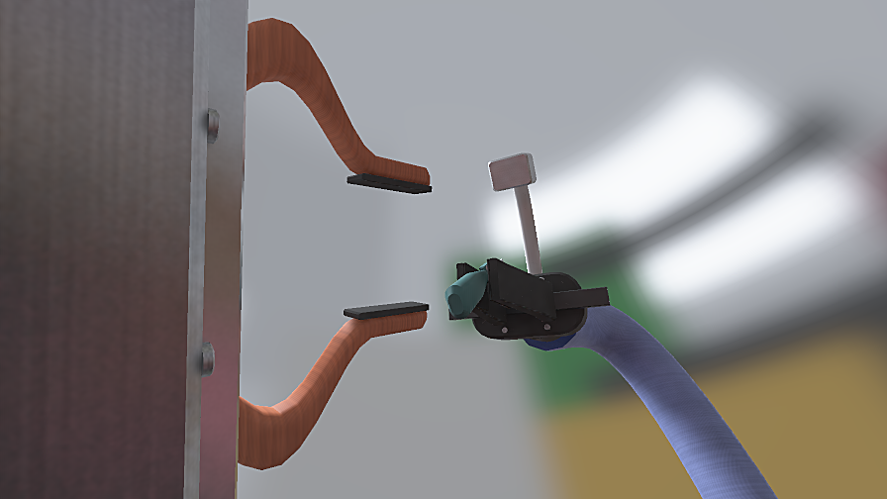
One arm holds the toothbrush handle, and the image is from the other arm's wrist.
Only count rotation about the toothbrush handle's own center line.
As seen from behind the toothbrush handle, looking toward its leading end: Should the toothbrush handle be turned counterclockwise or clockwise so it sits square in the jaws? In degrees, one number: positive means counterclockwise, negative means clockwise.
10

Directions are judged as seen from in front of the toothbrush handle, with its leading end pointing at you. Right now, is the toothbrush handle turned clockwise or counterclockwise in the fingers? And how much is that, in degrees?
10° counterclockwise

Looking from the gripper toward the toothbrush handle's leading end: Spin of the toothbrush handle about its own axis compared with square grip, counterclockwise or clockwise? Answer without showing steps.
clockwise

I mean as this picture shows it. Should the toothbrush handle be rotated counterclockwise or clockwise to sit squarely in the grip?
clockwise
